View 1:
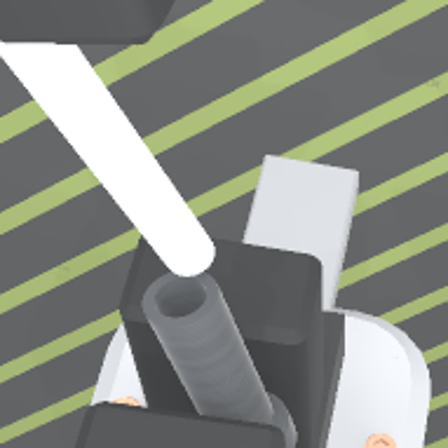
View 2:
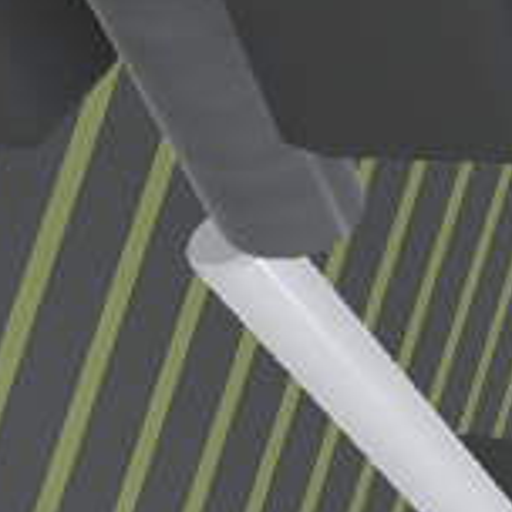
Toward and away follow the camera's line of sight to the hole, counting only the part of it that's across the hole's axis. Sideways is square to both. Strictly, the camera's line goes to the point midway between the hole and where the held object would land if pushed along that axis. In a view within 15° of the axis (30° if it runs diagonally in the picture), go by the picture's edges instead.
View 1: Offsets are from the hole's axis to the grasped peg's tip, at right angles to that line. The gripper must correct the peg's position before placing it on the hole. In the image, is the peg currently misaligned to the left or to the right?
To the right
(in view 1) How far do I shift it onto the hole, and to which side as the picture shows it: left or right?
2.9 mm to the left
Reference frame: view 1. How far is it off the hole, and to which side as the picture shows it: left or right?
2.9 mm to the right
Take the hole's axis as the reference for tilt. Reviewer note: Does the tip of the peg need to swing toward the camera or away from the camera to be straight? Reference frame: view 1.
The tip needs to swing 11.0° toward the camera.
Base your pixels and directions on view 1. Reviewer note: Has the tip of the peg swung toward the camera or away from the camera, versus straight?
The tip has swung 11.0° away from the camera.
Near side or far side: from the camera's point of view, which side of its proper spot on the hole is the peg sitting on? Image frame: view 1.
Far side
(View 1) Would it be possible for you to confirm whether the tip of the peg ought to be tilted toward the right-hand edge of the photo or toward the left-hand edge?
It ought to be tilted toward the left-hand edge.
